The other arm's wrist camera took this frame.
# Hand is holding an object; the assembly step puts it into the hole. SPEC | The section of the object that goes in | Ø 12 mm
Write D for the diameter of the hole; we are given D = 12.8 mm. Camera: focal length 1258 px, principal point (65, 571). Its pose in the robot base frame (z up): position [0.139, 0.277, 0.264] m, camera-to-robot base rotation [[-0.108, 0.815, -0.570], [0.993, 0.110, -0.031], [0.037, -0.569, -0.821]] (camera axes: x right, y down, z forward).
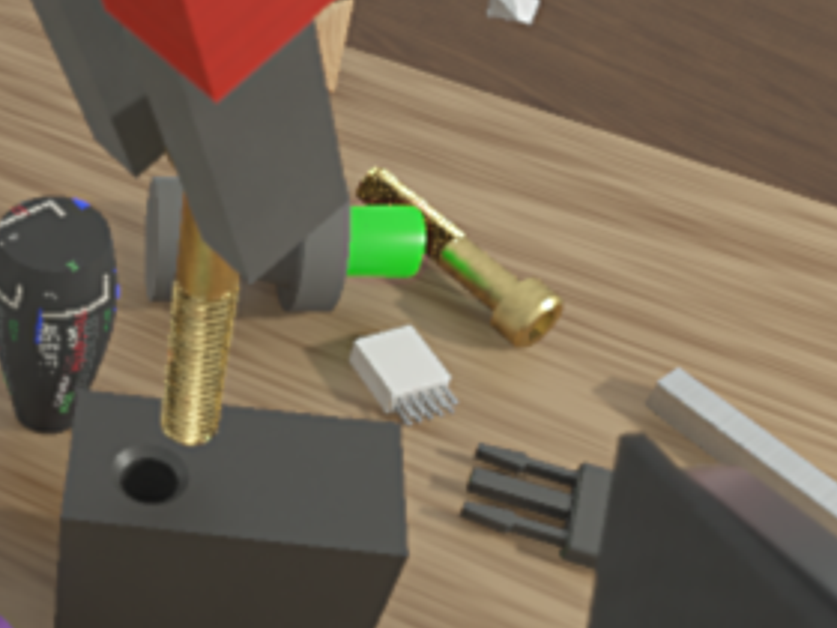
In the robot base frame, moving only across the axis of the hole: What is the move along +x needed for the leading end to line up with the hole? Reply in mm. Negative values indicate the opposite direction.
3.3

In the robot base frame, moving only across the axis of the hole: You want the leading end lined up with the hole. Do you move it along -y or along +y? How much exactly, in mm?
6.8 mm -y

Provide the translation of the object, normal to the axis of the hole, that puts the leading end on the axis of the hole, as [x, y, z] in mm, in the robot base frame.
[3.3, -6.8, 0.0]

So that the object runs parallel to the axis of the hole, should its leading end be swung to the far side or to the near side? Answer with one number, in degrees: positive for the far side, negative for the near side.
2.4

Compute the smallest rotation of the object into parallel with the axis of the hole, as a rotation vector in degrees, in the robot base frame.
[-2, 3, 0]

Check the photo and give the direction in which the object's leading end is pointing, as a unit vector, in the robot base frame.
[0.04, 0.04, -1.00]

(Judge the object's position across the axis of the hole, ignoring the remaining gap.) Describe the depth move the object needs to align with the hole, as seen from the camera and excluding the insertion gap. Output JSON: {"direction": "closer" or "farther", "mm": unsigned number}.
{"direction": "closer", "mm": 3.7}

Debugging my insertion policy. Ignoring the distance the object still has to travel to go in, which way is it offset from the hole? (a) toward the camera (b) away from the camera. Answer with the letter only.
b

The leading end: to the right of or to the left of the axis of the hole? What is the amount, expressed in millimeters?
6.5 mm right

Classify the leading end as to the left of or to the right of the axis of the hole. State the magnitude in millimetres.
6.5 mm right

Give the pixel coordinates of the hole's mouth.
(150, 474)

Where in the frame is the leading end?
(189, 425)

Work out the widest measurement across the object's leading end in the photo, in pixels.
56

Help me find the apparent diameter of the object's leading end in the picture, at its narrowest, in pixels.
40

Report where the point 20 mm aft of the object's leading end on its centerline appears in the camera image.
(198, 353)

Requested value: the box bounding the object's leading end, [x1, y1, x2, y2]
[161, 405, 217, 445]

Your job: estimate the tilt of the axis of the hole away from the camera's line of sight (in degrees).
39.5

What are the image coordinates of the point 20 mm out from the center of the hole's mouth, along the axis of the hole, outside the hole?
(159, 411)

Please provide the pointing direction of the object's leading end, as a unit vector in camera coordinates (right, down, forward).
[-0.01, 0.61, 0.79]

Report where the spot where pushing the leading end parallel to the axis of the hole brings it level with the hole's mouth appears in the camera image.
(182, 466)
